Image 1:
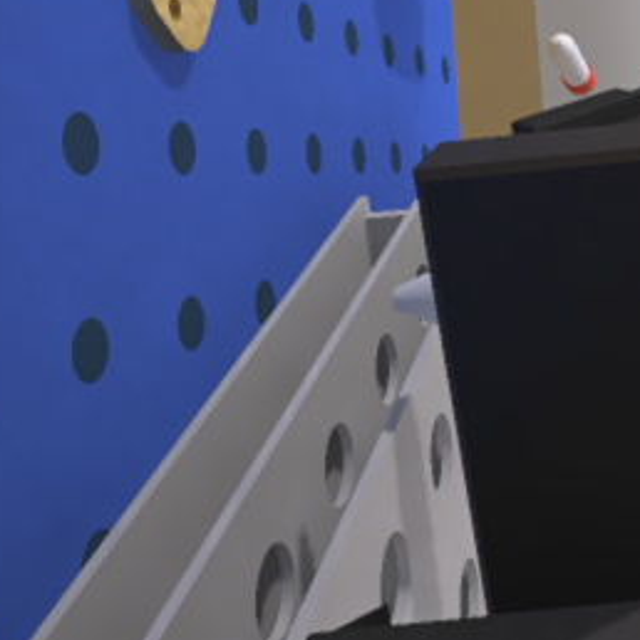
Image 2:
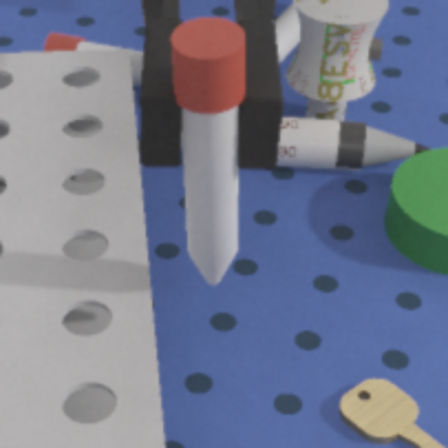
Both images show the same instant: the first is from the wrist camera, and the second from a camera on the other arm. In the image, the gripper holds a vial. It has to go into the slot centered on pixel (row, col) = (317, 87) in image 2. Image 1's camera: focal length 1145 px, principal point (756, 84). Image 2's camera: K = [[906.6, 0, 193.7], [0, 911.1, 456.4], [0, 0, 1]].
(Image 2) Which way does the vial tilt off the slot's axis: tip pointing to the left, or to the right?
Right
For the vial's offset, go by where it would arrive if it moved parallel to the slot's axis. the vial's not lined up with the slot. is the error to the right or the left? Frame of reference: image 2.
to the right
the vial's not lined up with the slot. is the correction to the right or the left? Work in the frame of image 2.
to the left
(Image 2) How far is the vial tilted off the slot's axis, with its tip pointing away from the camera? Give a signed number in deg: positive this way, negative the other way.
3.0
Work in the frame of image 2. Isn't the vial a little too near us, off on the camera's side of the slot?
No
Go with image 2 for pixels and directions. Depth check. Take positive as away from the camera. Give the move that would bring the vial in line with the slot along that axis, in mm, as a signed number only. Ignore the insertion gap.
-12
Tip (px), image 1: (395, 299)
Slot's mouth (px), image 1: (442, 454)
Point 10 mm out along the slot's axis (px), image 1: (501, 449)
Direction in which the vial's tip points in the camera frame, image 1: [-1.00, 0.06, -0.08]
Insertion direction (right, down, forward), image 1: [-1.00, 0.09, -0.02]
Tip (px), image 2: (213, 280)
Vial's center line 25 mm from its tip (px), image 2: (211, 209)
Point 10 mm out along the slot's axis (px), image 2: (83, 289)
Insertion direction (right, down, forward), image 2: [-0.01, 0.61, 0.79]
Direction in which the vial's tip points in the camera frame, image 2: [0.03, 0.57, 0.82]
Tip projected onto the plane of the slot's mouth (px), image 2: (213, 283)
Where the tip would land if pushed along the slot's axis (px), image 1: (388, 300)
